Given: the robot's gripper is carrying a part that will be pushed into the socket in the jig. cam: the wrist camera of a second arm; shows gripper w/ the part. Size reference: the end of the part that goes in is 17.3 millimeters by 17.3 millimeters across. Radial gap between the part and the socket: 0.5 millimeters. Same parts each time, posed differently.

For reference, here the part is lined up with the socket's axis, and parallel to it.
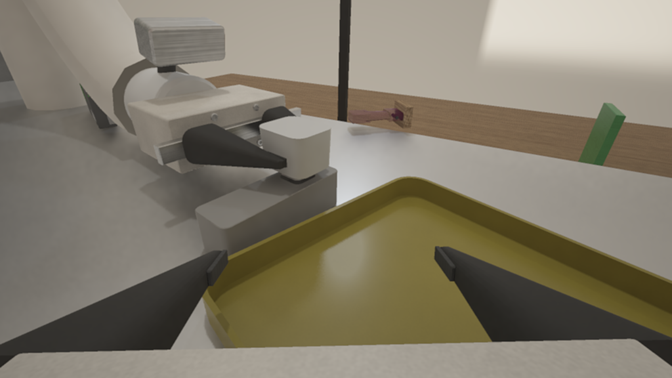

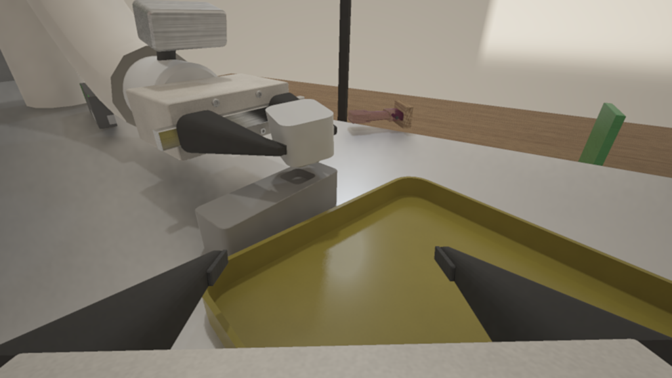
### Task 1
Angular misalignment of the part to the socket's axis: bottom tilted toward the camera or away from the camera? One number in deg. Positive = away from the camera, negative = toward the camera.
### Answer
4
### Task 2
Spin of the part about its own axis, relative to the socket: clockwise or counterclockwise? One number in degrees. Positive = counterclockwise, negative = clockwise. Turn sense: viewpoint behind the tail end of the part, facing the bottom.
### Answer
-24
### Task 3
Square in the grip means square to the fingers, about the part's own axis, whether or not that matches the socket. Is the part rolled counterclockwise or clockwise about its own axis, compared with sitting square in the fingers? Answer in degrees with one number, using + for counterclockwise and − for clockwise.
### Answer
-24
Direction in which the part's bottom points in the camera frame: [0.05, 0.82, 0.56]

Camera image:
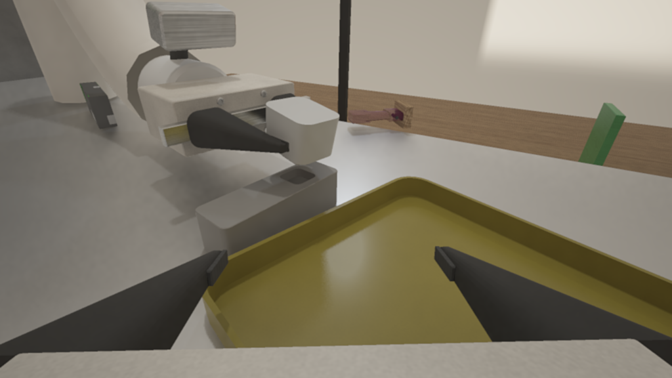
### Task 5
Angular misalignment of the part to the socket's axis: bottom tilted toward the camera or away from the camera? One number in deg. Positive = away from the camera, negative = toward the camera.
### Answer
6
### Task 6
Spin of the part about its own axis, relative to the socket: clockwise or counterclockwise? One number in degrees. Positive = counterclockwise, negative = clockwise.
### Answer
-4
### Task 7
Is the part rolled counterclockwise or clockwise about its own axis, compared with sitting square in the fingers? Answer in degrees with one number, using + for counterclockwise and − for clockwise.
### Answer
0
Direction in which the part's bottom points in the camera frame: [-0.15, 0.81, 0.56]

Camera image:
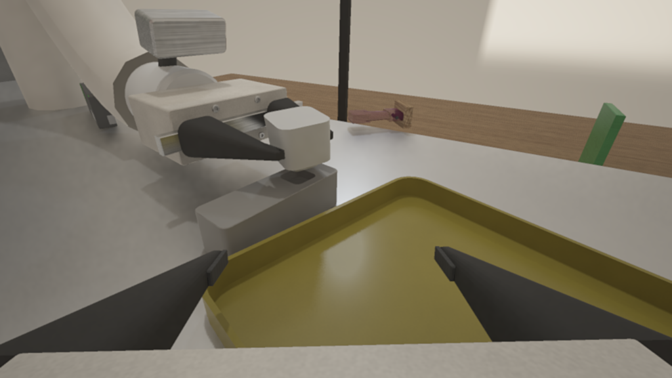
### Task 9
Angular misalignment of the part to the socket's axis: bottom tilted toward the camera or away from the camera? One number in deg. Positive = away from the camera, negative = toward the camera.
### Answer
1
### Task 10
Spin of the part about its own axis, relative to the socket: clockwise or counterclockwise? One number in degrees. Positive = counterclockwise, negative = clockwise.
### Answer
-22
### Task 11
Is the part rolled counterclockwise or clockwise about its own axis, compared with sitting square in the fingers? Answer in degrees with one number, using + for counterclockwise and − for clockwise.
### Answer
-22
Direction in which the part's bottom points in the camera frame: [0.04, 0.85, 0.52]

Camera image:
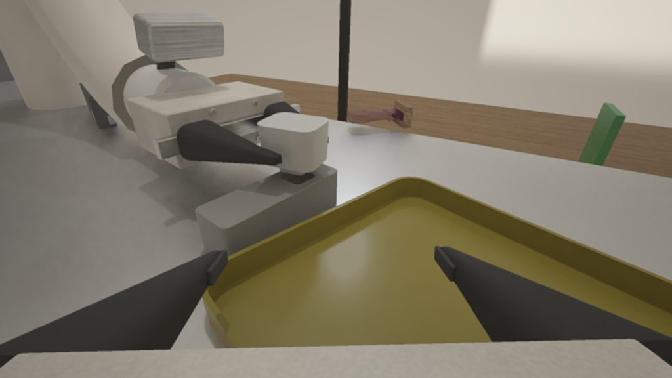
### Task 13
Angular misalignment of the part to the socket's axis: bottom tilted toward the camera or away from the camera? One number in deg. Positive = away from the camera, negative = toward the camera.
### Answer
0
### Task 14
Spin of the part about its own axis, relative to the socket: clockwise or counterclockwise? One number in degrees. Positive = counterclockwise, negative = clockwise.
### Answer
18
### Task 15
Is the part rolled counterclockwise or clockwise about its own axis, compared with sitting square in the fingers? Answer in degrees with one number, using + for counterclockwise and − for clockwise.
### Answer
18
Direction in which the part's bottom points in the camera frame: [-0.02, 0.87, 0.49]
